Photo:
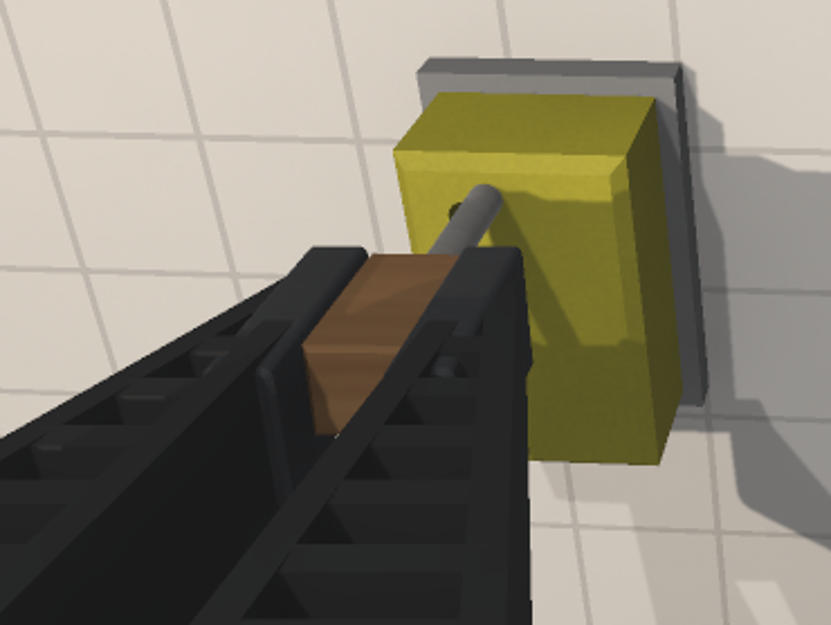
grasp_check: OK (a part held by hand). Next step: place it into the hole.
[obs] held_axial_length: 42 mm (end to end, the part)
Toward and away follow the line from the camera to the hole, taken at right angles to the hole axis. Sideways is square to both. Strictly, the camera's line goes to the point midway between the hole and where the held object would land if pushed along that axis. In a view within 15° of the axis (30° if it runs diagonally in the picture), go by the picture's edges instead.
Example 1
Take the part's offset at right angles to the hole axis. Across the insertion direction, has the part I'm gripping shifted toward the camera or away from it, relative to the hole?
It has shifted toward the camera.
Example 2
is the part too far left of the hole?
no
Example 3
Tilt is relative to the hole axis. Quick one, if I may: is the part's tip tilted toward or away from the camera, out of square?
Away
